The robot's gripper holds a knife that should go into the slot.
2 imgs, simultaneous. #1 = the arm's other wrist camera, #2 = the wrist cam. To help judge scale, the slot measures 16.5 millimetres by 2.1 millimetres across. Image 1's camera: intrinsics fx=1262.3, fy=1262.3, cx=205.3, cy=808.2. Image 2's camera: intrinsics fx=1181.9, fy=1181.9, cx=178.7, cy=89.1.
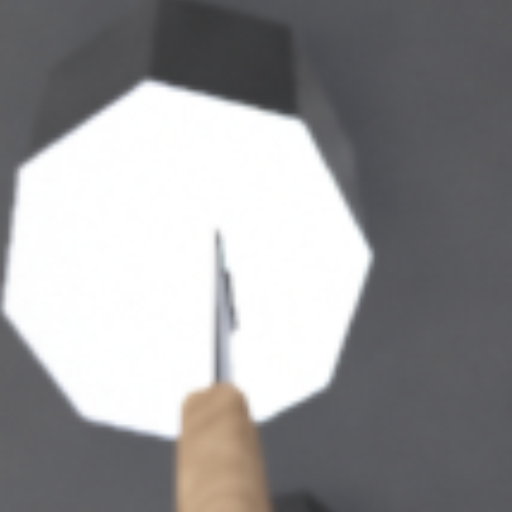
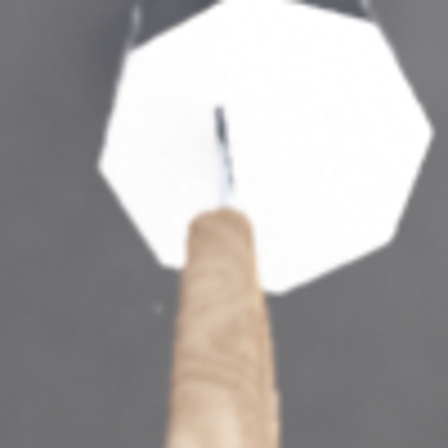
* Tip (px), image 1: (222, 282)
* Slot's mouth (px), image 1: (227, 281)
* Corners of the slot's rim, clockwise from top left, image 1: (211, 225), (226, 223), (242, 332), (228, 334)
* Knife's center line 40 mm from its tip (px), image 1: (226, 470)
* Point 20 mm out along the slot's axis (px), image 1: (226, 350)
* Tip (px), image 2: (228, 187)
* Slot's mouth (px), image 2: (224, 150)
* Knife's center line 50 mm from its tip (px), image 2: (229, 334)
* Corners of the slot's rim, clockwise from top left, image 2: (212, 104), (225, 103), (236, 194), (223, 195)
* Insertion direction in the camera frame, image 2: [0.02, -0.37, 0.93]
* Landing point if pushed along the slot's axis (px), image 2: (227, 168)
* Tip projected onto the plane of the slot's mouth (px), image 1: (222, 259)
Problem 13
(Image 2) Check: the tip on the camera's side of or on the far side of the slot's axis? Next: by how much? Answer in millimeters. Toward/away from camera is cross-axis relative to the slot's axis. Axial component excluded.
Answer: Far side, 3 mm
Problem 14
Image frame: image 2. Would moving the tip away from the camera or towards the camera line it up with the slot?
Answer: Towards
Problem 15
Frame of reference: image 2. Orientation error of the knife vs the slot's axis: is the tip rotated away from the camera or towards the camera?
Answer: Away
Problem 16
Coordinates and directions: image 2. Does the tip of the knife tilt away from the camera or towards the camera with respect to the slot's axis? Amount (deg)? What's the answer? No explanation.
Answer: Away, 6°
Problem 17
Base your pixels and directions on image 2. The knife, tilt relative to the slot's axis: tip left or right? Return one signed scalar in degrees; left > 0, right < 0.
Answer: -1
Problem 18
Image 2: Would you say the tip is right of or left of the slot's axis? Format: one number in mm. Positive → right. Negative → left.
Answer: 0
